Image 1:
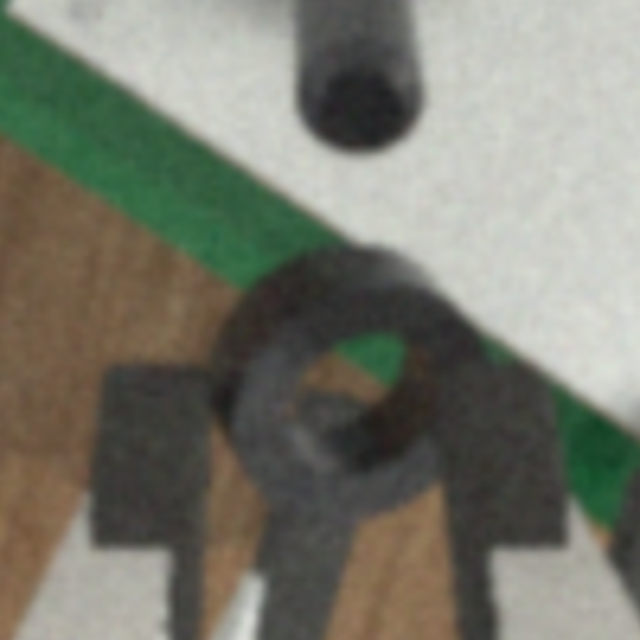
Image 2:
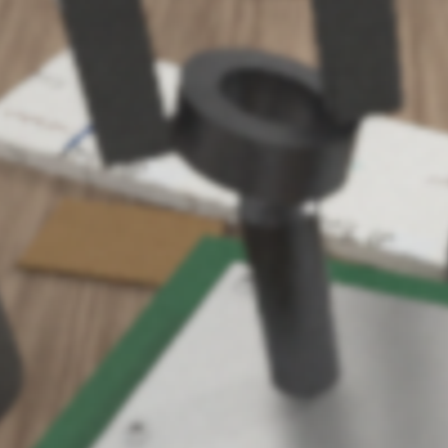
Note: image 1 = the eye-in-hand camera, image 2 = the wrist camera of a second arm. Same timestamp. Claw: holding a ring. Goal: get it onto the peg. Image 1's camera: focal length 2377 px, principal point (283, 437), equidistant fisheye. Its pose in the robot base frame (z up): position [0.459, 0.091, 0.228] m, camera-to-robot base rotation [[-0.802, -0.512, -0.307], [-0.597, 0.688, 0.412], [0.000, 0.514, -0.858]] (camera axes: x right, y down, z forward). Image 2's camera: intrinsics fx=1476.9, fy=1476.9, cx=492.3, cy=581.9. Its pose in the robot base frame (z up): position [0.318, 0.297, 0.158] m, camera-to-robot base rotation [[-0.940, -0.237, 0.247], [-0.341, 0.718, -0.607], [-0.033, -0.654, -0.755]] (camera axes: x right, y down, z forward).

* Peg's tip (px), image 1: (360, 106)
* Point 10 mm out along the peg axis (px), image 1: (364, 154)
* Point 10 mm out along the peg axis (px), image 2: (263, 121)
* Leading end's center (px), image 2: (260, 155)
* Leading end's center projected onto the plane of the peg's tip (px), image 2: (278, 261)

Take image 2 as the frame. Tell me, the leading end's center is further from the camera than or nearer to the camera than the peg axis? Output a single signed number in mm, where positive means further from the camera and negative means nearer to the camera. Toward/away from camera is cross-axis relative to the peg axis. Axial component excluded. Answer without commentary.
-16.1

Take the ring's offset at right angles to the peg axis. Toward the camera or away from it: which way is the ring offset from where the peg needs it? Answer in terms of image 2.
Toward
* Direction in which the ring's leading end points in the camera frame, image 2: [-0.29, 0.69, 0.66]

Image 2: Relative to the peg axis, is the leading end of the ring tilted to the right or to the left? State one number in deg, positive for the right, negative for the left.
-19

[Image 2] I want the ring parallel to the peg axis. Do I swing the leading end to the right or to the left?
Right
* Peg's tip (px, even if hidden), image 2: (274, 188)
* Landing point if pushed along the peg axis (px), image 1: (327, 274)
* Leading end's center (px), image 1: (330, 360)
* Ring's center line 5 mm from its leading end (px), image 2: (268, 117)

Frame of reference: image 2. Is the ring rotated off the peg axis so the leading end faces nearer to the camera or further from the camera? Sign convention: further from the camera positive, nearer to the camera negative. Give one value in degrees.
-1
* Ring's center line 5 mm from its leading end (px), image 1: (352, 390)

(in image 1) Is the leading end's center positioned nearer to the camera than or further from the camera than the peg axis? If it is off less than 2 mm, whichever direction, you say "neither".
Further

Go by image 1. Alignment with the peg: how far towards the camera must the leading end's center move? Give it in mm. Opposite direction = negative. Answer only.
15.7
